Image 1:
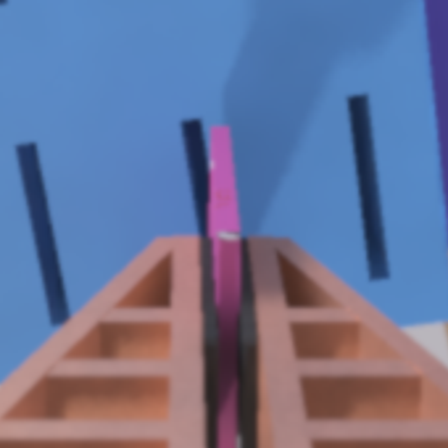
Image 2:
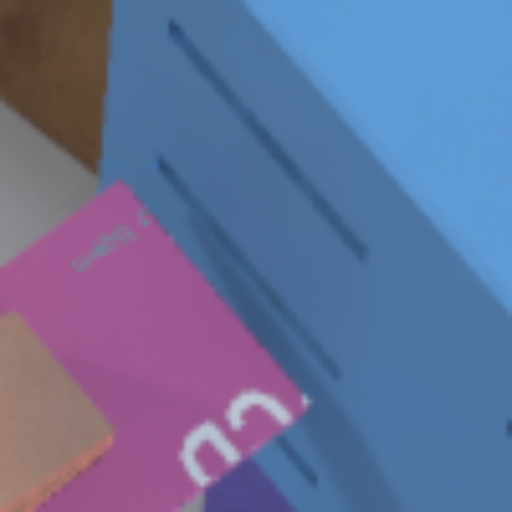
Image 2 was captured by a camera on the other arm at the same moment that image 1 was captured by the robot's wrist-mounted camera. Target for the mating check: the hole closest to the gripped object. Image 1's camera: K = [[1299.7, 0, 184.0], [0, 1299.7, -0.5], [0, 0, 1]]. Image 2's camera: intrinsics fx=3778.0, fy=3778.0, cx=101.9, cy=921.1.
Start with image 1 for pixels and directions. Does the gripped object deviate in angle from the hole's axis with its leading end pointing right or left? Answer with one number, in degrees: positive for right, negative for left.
0
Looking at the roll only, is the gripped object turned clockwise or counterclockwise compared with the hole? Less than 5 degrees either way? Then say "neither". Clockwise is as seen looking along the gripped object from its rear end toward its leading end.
Clockwise
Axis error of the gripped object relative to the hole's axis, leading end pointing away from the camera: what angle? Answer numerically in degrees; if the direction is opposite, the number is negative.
4
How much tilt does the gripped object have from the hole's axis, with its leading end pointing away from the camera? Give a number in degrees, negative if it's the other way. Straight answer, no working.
4
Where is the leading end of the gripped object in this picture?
[218, 223]
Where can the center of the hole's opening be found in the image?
[205, 213]
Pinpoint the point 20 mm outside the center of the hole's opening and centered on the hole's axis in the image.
[211, 296]
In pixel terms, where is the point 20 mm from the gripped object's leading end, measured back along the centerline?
[223, 299]
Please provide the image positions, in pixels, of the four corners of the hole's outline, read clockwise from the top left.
[179, 120], [201, 117], [230, 301], [209, 304]
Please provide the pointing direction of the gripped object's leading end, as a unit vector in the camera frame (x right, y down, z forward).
[0.00, -0.22, 0.97]
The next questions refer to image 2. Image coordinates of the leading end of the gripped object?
[214, 294]
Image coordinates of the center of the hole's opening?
[246, 266]
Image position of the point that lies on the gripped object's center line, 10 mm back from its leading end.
[120, 365]
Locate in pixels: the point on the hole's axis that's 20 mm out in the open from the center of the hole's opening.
[47, 397]
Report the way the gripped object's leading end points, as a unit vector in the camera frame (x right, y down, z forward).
[0.76, -0.61, 0.24]
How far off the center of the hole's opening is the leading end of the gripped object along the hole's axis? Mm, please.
3.1 mm
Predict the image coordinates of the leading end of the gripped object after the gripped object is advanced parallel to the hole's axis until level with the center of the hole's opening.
[244, 274]
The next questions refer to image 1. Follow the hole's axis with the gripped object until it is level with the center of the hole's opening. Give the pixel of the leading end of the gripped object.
[217, 211]
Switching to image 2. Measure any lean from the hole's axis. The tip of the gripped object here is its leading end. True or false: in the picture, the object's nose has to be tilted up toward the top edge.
False
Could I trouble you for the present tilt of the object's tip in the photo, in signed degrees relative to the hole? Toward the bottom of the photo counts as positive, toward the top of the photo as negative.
-3°
